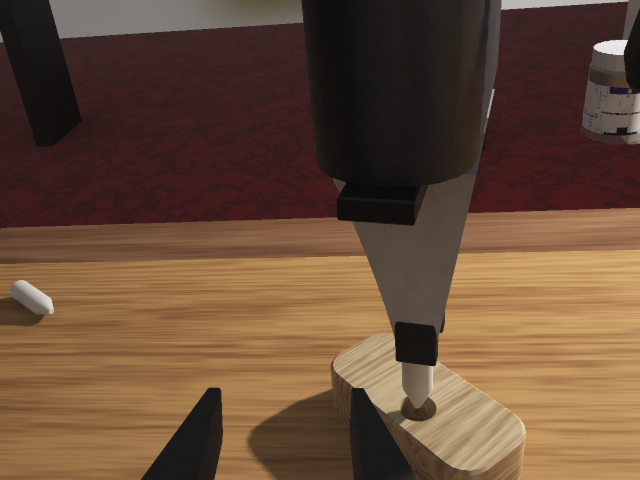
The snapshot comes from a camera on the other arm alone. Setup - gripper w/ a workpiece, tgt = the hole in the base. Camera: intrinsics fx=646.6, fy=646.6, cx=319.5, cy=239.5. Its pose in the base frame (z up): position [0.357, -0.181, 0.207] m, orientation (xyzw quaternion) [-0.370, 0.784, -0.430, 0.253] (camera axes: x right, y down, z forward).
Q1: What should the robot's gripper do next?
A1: It's lined up and straight, so guide it straight in.
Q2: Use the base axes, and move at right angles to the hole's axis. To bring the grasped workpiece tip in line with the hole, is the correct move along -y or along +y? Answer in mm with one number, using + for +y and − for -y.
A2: 0
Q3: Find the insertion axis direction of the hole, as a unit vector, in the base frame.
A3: [0.00, 0.00, -1.00]
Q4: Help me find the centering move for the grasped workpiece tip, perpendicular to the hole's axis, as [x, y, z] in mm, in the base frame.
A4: [0.0, 0.0, 0.0]
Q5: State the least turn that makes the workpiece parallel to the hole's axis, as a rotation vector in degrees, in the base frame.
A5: [0, 0, 0]
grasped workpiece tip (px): [417, 405]
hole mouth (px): [417, 407]
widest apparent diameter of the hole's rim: 37 px
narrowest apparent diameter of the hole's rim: 27 px
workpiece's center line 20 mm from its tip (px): [417, 365]
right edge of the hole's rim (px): [436, 408]
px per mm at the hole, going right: 2.6
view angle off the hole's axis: 45°
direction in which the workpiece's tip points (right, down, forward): [0.08, 0.86, 0.50]
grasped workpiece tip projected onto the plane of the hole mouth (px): [417, 407]
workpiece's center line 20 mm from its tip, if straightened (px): [417, 365]
